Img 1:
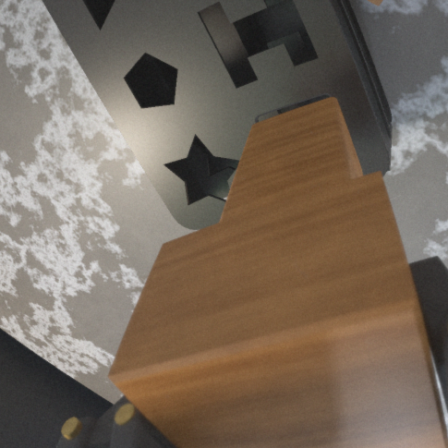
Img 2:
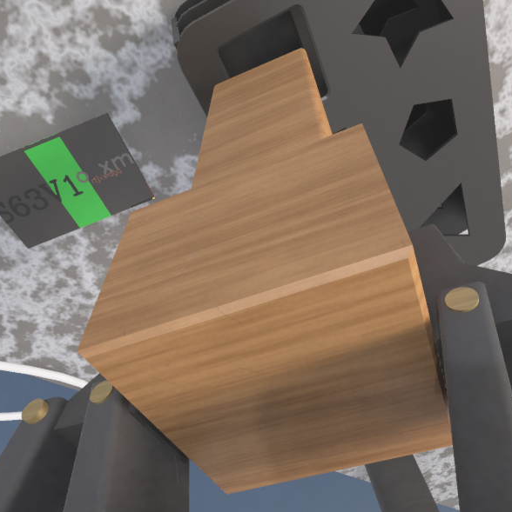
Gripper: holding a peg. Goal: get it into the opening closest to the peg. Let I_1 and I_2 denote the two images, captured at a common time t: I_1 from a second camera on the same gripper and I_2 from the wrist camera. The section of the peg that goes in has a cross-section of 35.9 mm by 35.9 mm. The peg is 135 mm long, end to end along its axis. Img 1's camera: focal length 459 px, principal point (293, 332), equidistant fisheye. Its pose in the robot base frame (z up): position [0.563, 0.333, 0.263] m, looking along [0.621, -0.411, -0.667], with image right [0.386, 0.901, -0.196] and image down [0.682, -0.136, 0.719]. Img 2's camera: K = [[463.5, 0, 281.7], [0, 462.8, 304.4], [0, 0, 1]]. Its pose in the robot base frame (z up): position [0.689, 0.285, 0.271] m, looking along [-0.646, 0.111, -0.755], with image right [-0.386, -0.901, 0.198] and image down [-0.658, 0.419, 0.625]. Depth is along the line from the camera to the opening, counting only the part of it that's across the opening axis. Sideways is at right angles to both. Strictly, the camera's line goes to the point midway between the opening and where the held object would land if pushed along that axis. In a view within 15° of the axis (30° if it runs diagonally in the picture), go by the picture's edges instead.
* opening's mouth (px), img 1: (306, 140)
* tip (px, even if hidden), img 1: (308, 147)
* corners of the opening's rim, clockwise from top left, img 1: (255, 118), (328, 93), (356, 163), (286, 182)
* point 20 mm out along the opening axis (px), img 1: (298, 157)
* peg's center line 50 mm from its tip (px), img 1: (307, 204)
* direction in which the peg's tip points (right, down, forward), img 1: [0.03, -0.70, 0.72]
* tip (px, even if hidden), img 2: (275, 112)
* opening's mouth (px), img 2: (276, 73)
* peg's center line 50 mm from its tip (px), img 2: (279, 173)
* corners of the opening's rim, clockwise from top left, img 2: (216, 50), (299, 4), (329, 94), (255, 132)
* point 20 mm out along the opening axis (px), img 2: (285, 86)
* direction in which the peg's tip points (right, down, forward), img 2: [-0.03, -0.68, 0.74]
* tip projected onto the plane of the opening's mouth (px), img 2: (264, 94)
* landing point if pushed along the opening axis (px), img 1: (317, 125)
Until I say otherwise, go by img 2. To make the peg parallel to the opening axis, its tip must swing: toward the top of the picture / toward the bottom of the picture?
down
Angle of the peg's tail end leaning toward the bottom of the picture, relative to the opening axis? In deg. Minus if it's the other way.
3
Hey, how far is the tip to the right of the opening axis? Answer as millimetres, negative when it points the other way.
-5.2
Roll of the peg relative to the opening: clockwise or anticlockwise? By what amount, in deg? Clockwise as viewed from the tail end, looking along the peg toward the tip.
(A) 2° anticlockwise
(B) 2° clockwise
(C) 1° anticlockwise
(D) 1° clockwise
B
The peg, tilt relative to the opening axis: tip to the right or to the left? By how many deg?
right, 10°
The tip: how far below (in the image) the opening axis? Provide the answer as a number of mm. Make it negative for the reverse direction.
7.8
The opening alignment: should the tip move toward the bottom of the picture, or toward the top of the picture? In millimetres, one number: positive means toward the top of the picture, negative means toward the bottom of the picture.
7.8
